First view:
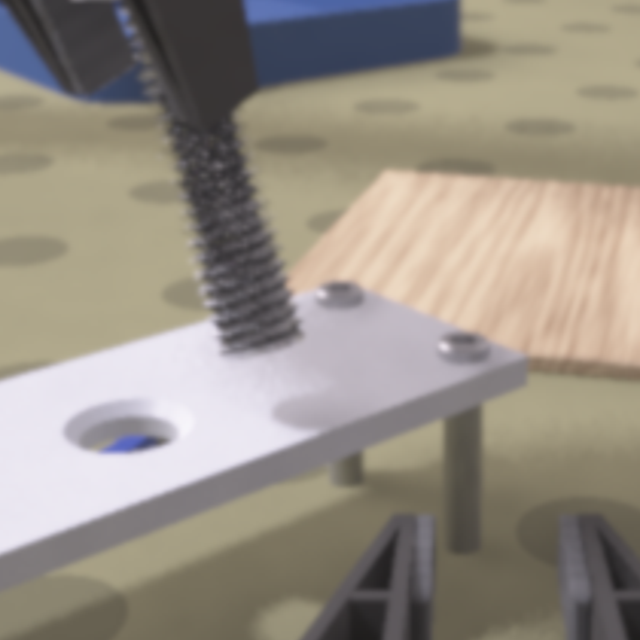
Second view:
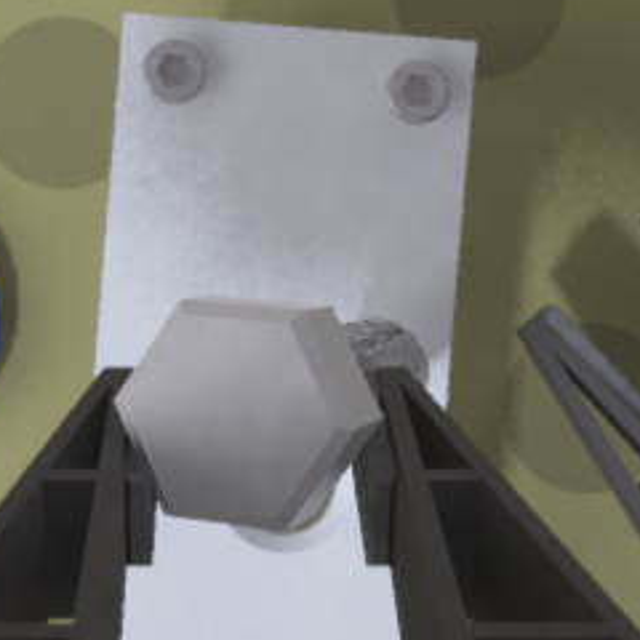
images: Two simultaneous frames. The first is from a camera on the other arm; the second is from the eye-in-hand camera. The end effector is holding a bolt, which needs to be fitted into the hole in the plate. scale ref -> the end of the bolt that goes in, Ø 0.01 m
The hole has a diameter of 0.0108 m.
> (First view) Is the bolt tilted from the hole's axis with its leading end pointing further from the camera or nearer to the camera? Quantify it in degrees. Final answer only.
nearer, 15 degrees
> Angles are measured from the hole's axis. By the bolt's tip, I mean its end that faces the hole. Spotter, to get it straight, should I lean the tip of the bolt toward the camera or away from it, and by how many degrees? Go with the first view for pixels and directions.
Away from the camera, 15°
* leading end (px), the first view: [263, 348]
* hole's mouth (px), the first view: [128, 425]
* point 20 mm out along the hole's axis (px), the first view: [106, 246]
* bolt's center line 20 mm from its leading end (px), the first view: [211, 161]
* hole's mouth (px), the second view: [284, 484]
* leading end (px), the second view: [380, 369]
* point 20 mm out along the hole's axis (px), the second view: [293, 514]
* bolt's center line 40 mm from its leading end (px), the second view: [258, 406]
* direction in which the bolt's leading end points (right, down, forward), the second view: [0.31, -0.03, 0.95]
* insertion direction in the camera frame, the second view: [-0.01, -0.02, 1.00]
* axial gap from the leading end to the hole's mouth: 8 mm
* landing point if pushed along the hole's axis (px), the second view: [372, 364]
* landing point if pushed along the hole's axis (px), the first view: [267, 414]
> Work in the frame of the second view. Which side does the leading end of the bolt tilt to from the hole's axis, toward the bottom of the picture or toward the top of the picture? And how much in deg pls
0 degrees
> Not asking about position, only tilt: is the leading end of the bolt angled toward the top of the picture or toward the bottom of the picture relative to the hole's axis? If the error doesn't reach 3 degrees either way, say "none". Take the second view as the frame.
none
